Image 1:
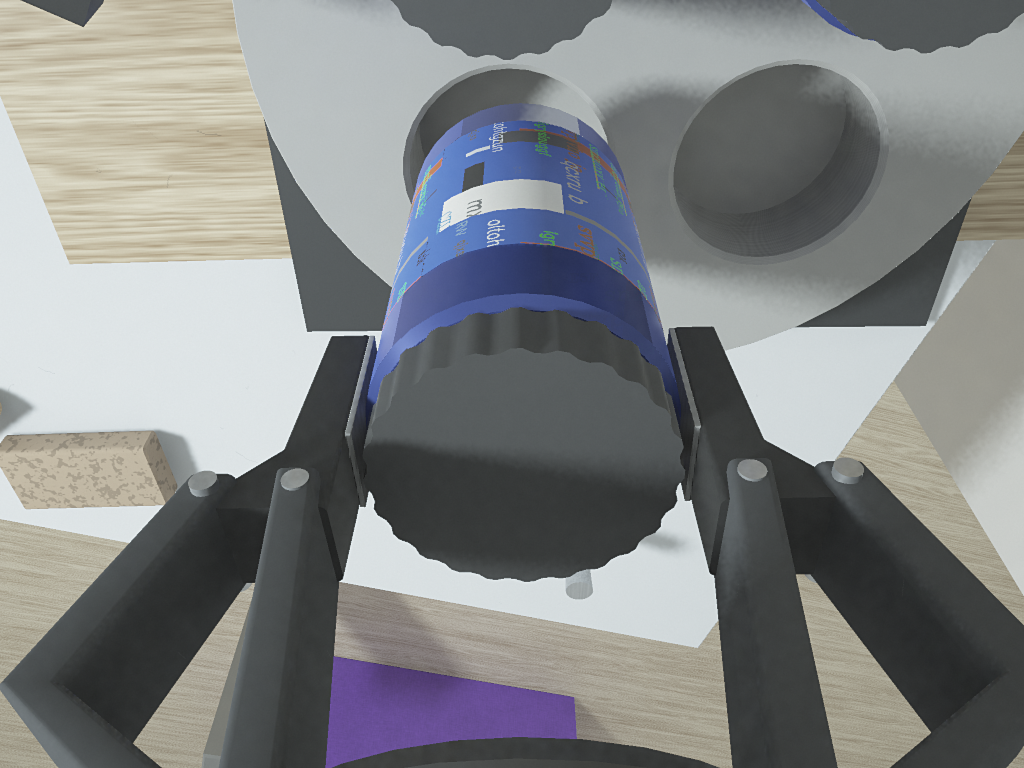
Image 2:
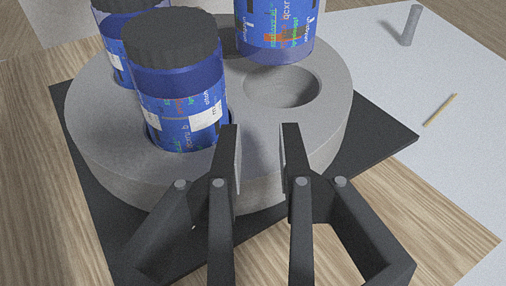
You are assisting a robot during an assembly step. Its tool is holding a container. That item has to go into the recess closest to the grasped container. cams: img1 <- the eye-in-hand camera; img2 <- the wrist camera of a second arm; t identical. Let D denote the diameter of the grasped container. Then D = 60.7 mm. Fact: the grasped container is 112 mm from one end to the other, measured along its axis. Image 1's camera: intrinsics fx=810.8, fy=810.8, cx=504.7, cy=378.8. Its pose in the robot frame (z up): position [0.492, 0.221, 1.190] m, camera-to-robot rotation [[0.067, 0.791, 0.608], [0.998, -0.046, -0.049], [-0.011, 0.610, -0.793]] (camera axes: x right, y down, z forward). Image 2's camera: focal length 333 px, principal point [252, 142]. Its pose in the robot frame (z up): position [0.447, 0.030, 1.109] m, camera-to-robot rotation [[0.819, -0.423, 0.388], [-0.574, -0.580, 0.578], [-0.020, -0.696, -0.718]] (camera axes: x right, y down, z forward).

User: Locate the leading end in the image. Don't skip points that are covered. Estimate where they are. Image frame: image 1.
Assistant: [520, 205]

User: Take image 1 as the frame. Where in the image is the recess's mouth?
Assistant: [509, 173]

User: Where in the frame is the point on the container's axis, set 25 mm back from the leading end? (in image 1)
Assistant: [521, 247]

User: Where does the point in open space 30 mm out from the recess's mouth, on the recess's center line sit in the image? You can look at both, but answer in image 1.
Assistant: [509, 215]

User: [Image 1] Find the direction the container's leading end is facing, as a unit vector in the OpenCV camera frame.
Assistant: [0.01, -0.61, 0.79]

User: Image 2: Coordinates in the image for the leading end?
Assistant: [274, 45]

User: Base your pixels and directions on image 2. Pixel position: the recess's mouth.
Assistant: [280, 82]

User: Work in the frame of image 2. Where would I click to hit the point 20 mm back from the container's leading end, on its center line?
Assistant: [275, 21]

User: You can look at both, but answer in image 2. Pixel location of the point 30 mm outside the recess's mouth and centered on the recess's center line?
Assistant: [282, 51]

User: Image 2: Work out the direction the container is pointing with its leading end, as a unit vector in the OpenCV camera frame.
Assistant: [0.02, 0.70, 0.72]

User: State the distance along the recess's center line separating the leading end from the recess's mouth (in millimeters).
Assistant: 35

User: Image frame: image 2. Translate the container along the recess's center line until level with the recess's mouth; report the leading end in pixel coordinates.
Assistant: [273, 82]

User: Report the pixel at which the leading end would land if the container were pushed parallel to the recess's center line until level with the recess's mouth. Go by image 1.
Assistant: [520, 158]

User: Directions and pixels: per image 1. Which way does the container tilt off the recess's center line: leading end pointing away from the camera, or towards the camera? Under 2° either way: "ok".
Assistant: ok

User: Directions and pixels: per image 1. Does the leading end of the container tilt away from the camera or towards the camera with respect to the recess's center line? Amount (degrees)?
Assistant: 0°

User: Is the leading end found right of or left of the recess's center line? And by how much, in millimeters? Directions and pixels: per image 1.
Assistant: 3 mm right

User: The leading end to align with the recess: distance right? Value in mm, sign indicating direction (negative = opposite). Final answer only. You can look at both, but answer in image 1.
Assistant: -3

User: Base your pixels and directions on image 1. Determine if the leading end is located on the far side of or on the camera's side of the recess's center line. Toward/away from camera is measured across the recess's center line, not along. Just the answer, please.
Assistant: camera's side

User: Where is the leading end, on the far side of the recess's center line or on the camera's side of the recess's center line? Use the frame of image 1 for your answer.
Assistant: camera's side

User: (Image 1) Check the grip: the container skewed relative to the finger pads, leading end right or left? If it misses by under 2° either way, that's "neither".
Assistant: neither

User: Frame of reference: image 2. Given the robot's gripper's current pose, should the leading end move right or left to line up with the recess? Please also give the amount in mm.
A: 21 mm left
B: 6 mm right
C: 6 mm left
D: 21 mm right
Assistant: B

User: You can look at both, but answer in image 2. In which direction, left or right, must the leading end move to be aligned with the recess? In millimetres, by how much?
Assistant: 6 mm right
